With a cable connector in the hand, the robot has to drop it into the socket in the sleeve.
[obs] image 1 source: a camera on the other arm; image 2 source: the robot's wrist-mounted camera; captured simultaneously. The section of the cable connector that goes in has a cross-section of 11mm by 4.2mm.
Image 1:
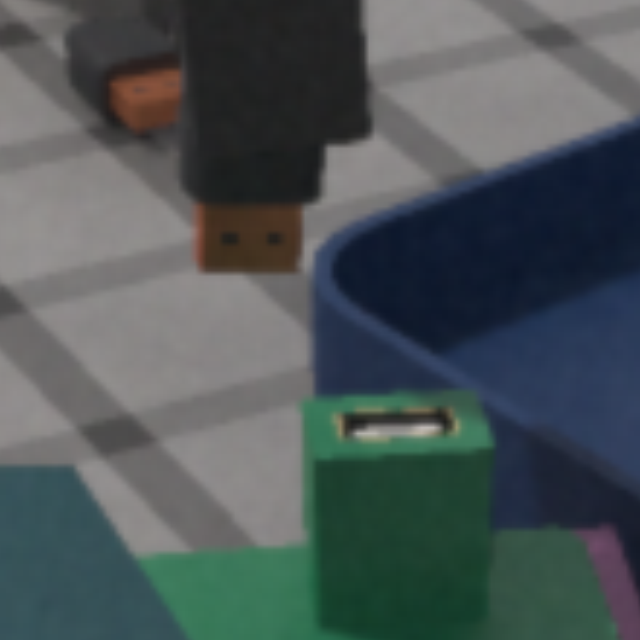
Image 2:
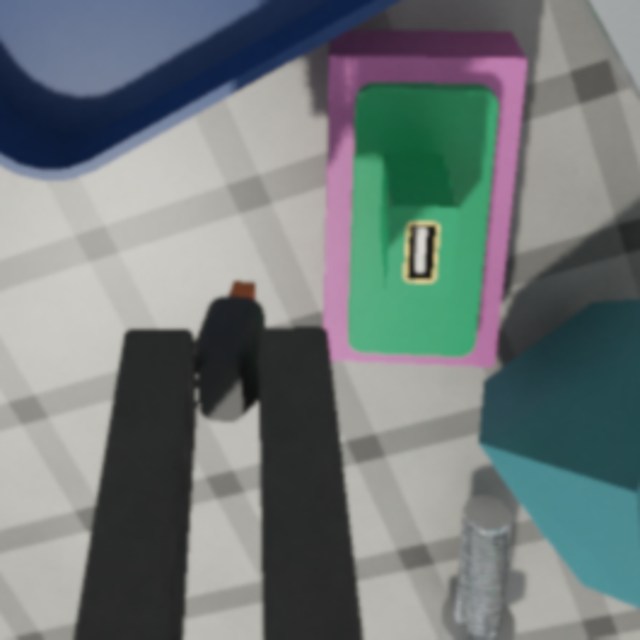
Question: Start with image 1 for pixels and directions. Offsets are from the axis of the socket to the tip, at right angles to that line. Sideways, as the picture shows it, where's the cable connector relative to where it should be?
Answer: Too far left

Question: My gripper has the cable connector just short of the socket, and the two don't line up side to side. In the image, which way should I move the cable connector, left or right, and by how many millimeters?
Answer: Right, 15.4 mm

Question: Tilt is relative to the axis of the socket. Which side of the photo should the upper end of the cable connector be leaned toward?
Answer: The left.

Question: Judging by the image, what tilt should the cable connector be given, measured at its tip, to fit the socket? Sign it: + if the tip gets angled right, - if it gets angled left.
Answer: 4°

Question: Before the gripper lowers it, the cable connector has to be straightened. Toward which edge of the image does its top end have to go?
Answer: Left

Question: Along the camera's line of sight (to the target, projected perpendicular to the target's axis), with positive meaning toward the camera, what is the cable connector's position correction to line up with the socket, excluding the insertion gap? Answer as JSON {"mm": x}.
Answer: {"mm": 29.5}

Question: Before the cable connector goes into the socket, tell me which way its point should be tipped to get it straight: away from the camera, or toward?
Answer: Away
